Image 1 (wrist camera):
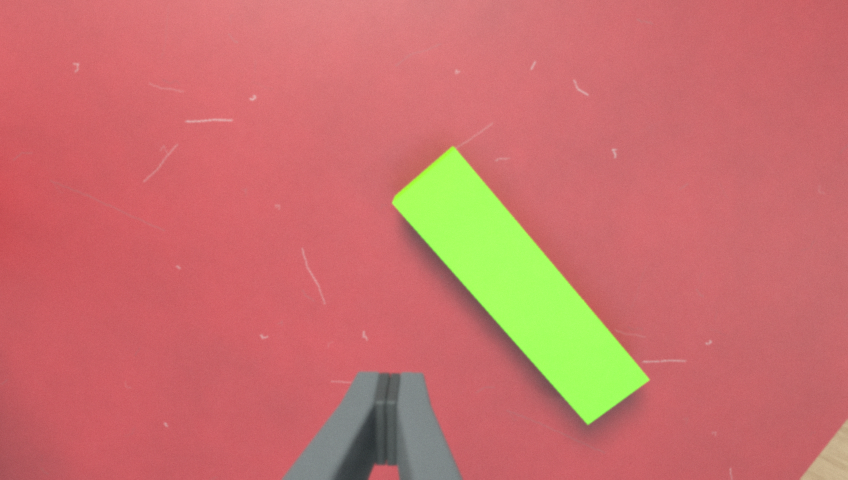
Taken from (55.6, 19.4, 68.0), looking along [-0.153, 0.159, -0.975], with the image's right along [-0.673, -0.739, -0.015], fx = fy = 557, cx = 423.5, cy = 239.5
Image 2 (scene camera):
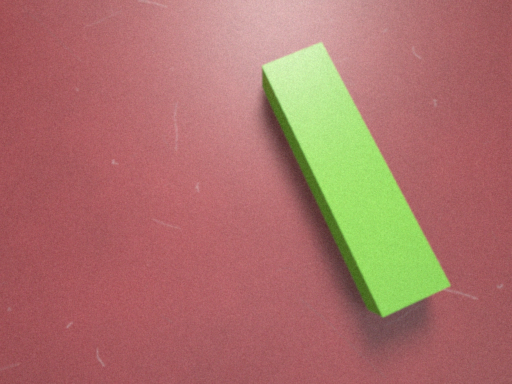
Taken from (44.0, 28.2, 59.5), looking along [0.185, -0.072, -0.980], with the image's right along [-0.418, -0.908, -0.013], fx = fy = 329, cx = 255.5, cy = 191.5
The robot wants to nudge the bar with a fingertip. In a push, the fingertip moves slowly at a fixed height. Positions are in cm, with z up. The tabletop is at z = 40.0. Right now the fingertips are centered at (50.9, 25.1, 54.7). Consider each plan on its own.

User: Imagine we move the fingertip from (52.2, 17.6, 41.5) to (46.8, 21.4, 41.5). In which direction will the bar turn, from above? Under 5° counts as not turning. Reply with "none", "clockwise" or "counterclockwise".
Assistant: counterclockwise

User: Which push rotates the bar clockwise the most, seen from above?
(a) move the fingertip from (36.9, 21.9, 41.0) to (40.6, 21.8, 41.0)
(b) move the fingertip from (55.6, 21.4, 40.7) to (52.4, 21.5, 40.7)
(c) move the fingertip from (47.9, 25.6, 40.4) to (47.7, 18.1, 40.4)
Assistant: (c)

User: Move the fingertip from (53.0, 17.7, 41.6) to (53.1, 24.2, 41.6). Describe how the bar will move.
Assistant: It slides, and turns counterclockwise by about 30° (seen from above).

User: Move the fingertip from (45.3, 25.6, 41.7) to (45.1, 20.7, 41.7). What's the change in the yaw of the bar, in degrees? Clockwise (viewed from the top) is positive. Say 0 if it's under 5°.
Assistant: -30

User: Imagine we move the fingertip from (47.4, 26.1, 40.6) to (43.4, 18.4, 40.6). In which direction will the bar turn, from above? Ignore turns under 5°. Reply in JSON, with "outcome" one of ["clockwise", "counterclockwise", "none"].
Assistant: {"outcome": "counterclockwise"}

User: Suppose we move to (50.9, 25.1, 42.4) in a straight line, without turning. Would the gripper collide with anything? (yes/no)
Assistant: no

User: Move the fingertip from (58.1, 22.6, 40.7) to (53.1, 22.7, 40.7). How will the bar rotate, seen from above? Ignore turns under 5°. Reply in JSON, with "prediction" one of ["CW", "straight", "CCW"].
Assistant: {"prediction": "straight"}

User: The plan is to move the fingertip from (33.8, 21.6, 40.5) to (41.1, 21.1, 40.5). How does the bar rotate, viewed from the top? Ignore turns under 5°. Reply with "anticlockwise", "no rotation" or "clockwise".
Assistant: no rotation

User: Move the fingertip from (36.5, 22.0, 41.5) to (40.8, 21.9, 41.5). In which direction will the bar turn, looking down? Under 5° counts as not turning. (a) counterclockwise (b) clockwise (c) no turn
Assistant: c

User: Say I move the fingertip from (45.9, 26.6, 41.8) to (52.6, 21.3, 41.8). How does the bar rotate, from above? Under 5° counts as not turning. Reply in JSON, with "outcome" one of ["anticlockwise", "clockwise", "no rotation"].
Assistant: {"outcome": "clockwise"}
